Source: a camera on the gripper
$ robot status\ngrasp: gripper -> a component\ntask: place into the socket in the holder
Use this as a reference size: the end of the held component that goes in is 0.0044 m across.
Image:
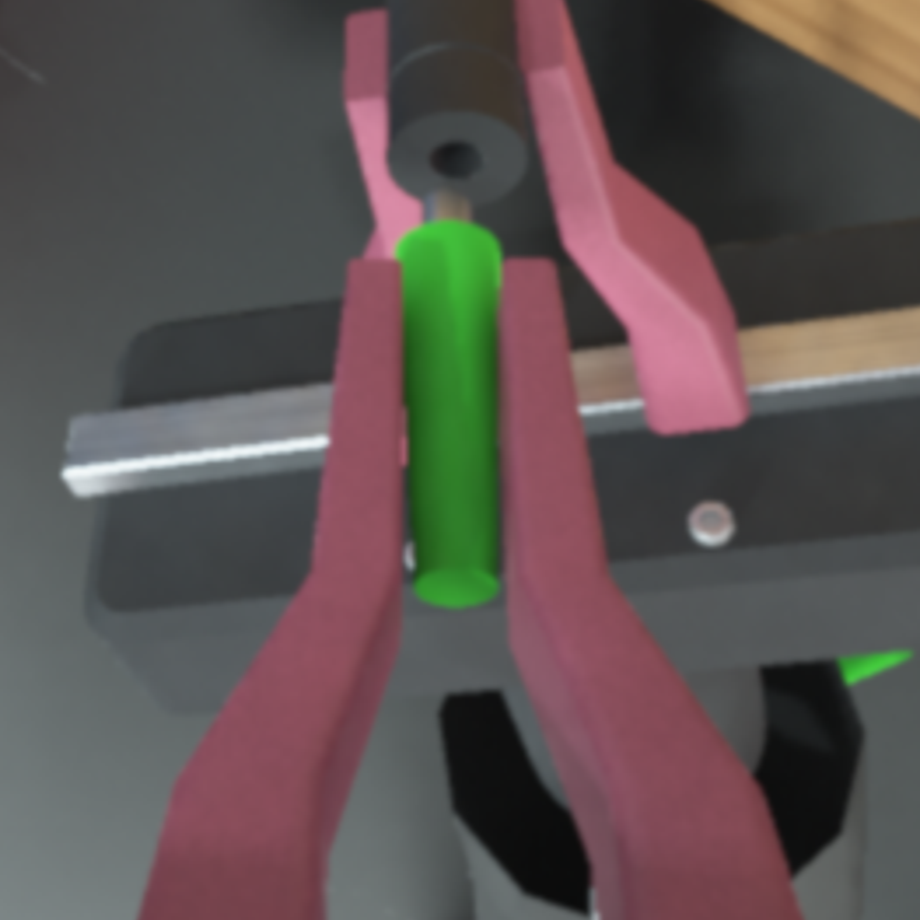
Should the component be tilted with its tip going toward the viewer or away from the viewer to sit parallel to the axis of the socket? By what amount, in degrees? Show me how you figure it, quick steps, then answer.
If it were straight, the component would be seen about 48° from end-on
It's seen about 50° from end-on
Its back end leans 50 - 48 = 2° away from the viewer, so its tip points toward the viewer
Answer: away, 2 deg
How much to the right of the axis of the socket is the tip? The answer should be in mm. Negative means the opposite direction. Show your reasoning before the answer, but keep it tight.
Tip at [444, 188], socket at [456, 161]
Gap along the axis ≈ 2.8 mm
Pushed straight in, it lands at [444, 165]
Its miss has a component of 12.0 px to the left
Scale that way ≈ 11.07 px/mm
Offset = 12.0 / 11.07 = 1.1 mm
Answer: -1.1
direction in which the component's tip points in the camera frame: [0.02, -0.76, 0.65]
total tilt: 3 deg
